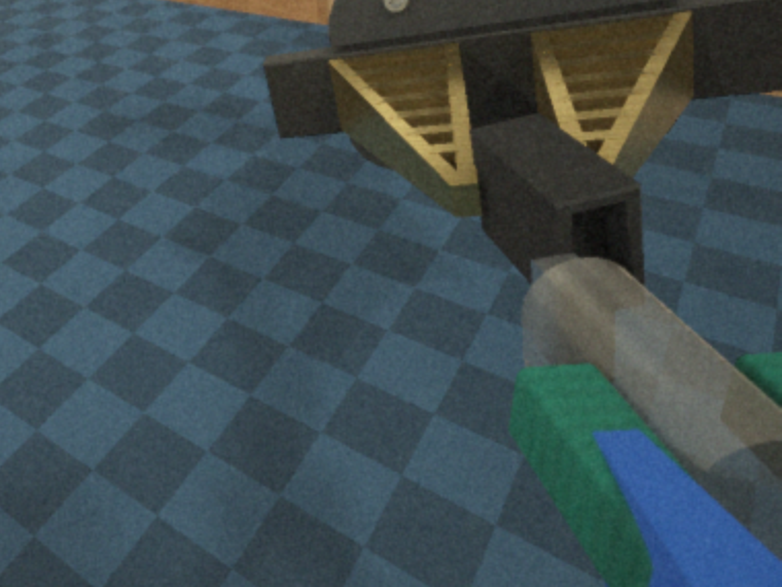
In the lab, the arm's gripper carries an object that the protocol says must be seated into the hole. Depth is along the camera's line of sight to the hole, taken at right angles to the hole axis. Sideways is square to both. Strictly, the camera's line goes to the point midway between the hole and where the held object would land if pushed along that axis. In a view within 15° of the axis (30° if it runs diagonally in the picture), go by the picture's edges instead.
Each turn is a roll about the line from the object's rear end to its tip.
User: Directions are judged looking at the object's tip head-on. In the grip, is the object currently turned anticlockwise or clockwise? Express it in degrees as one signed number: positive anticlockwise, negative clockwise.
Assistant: -8
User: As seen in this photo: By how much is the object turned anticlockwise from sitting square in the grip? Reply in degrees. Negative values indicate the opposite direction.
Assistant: 8
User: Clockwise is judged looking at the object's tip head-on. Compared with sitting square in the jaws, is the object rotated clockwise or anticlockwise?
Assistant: Clockwise
